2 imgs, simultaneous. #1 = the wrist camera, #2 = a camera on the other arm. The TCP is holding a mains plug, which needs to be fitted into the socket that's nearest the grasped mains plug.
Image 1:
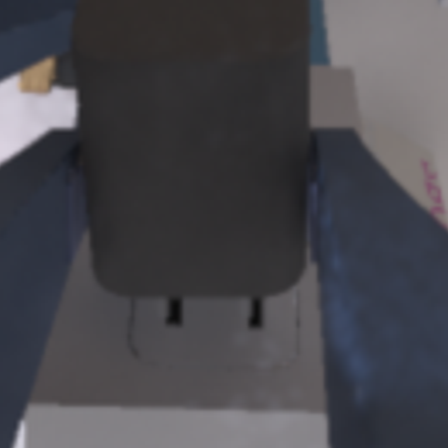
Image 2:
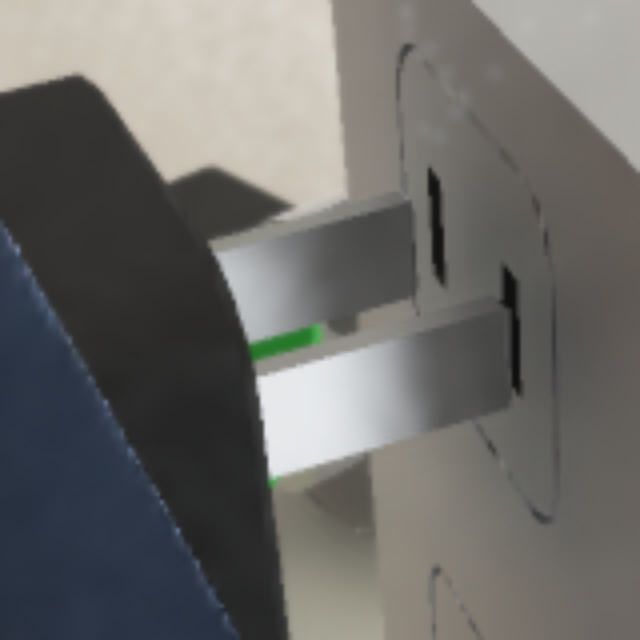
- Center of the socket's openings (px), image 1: (215, 307)
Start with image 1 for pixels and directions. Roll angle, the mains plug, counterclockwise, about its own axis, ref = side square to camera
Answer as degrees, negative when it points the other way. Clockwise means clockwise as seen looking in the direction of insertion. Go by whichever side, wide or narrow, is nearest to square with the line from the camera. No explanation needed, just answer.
-5.1
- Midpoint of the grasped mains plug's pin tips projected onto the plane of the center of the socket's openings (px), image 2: (482, 288)
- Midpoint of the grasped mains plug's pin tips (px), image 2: (457, 294)
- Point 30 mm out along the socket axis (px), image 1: (229, 163)
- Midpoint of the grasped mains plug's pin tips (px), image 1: (205, 300)
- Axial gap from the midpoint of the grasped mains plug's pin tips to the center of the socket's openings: 1.4 mm
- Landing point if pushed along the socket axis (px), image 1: (205, 307)
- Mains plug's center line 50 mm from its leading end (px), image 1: (196, 43)
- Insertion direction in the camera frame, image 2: [0.97, -0.21, 0.13]
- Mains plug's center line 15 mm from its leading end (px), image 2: (200, 366)
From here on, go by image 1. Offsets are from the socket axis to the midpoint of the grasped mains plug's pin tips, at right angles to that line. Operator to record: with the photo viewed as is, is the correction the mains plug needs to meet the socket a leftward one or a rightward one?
Rightward
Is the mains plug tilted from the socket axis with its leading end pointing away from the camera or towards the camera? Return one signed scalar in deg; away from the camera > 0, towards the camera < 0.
-0.4
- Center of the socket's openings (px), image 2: (472, 277)
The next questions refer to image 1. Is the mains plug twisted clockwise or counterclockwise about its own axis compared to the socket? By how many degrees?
Clockwise, 2.1°
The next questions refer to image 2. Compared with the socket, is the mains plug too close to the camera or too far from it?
Too close
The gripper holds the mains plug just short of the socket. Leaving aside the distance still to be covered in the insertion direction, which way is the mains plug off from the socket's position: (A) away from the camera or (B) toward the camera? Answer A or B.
B
